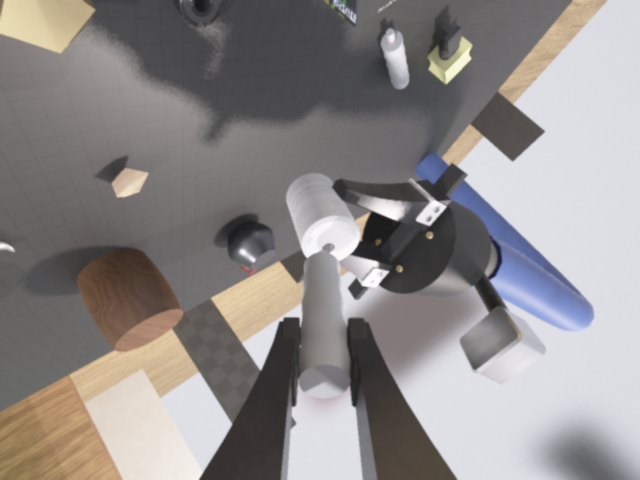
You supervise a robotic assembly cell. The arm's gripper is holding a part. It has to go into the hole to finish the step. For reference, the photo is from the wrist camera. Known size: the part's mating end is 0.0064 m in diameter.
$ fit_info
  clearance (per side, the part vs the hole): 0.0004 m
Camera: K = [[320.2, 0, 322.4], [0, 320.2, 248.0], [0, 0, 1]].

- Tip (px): (321, 255)
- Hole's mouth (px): (328, 248)
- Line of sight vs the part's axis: 31°
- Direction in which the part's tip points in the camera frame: [-0.01, -0.50, 0.86]
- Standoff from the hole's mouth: 0.004 m
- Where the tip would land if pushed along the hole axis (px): (319, 250)
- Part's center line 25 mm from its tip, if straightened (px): (335, 289)
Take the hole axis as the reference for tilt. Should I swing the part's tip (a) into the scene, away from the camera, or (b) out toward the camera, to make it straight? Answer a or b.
b
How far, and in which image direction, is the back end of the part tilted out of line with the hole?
10° to the left
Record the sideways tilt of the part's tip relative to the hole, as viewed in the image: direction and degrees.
Right, 10°
